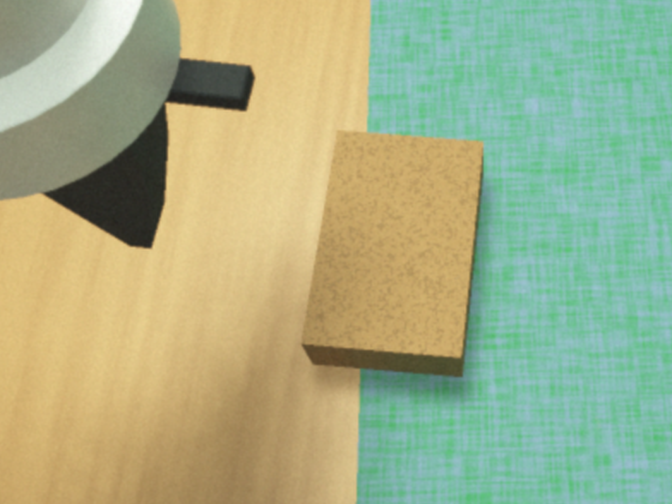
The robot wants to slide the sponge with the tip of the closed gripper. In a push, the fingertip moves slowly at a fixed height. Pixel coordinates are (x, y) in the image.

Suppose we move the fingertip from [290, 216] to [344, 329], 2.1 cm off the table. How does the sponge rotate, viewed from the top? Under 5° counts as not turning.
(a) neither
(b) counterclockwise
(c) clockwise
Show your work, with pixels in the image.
In the image, it goes mostly down.
The center of mass is at [399, 251]. Projected to the push's height, it's at [397, 244].
The push's line passes left of the center of mass.
Pushing down, left of the center of mass, turns it counterclockwise.
Answer: b
